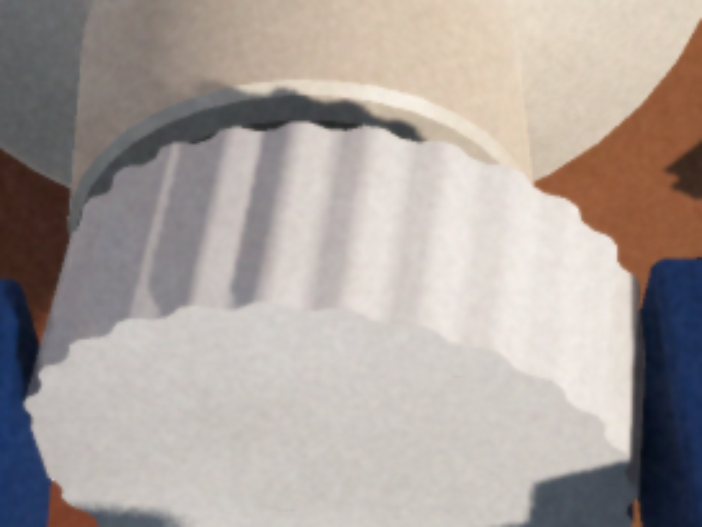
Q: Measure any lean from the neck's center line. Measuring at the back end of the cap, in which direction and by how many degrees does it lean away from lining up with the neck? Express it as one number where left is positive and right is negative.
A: +9°
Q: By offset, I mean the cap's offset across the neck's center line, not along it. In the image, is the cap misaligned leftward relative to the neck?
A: No
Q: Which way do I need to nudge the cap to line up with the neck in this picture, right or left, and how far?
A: Left, 3.9 mm
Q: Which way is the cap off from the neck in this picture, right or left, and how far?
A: Right, 3.9 mm
